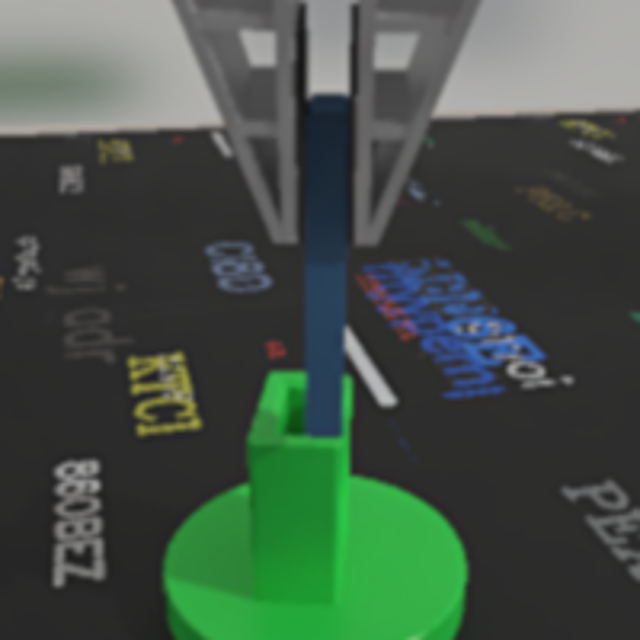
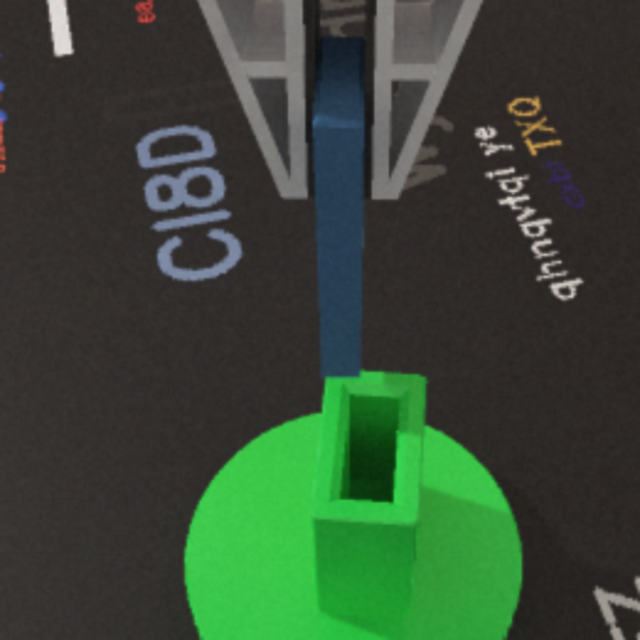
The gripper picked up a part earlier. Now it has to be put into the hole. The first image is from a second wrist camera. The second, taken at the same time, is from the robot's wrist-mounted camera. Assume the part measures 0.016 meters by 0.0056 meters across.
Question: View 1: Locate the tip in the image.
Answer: (326, 413)

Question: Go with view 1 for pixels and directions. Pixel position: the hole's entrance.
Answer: (302, 405)

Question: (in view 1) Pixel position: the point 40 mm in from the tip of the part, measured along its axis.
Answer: (327, 165)

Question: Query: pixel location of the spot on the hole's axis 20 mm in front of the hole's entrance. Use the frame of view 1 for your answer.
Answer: (301, 300)

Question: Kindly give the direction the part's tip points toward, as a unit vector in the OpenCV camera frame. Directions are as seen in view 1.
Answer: [-0.02, 0.90, 0.43]

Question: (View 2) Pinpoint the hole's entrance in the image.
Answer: (371, 441)

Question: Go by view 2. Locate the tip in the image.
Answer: (342, 336)

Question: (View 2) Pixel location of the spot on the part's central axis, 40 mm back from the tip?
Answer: (340, 134)

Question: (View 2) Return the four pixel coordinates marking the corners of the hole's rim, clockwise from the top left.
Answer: (350, 389), (400, 392), (393, 498), (339, 494)

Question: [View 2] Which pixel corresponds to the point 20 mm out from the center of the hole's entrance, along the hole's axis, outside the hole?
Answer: (373, 361)

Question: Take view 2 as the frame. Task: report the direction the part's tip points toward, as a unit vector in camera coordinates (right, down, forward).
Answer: [-0.02, 0.62, 0.78]

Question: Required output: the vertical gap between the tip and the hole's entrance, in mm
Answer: 6.6 mm

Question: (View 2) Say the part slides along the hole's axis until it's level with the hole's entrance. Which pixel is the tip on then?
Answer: (342, 362)

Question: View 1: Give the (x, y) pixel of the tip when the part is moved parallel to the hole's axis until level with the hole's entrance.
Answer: (326, 449)

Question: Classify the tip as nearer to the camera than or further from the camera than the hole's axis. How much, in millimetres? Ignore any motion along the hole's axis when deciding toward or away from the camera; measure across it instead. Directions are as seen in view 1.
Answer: Nearer, 14.5 mm

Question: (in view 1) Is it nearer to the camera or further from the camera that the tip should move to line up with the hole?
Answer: Further

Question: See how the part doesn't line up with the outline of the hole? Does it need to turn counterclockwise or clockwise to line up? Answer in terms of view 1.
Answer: clockwise

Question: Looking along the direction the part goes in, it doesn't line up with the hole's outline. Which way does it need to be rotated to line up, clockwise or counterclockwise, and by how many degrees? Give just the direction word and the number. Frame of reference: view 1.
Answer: clockwise 4

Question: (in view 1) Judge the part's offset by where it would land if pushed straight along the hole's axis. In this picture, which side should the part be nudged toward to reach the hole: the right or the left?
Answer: It should be nudged toward the left.

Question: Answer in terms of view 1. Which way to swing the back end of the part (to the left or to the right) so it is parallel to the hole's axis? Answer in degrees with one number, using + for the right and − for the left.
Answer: 0
